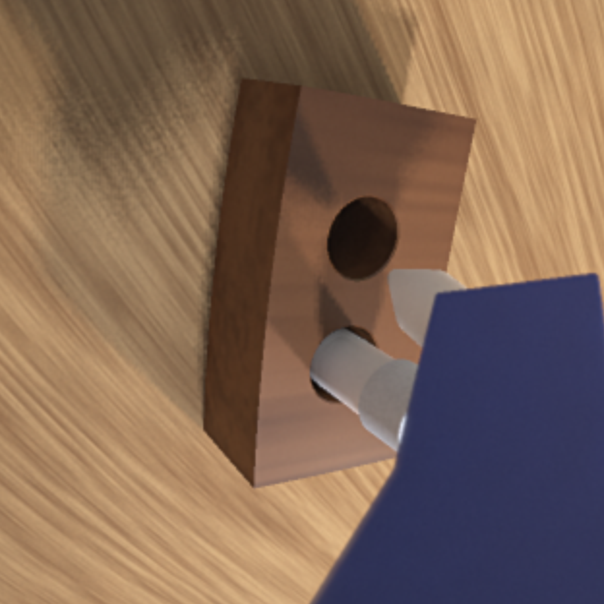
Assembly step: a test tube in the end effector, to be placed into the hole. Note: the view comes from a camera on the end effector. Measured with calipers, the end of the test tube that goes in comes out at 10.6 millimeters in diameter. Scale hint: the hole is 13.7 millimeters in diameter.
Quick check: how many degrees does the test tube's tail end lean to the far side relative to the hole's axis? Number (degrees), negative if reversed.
-3

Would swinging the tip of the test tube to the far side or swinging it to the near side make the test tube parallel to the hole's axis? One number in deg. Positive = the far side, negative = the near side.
-3

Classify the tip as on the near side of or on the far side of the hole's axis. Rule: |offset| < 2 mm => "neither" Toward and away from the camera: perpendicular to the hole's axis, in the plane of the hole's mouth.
far side

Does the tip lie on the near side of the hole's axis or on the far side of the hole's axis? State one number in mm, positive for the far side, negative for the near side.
3.2

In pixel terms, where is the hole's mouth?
x=364, y=238

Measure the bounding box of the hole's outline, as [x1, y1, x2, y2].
[328, 197, 398, 279]

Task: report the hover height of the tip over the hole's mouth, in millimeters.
7.0 mm

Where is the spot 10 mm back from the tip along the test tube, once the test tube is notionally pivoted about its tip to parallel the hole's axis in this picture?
x=435, y=295

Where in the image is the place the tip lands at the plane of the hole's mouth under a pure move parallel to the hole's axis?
x=369, y=264

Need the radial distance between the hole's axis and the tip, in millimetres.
4.7 mm
